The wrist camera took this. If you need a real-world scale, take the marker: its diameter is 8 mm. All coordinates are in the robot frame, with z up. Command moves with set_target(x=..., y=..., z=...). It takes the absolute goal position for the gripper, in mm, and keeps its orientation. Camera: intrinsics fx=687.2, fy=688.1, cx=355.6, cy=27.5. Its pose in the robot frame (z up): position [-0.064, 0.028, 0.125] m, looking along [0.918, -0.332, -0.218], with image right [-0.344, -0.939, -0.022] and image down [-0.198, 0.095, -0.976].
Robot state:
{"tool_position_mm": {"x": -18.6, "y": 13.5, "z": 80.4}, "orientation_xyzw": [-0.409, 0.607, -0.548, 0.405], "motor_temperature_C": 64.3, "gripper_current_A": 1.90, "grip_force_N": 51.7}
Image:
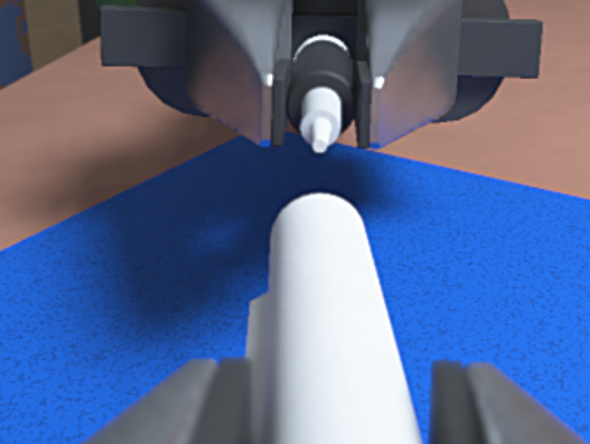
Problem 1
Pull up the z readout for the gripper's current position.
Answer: 80.4 mm

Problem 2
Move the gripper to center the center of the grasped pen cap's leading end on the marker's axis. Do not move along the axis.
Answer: set_target(x=-18.4, y=13.5, z=83.1)
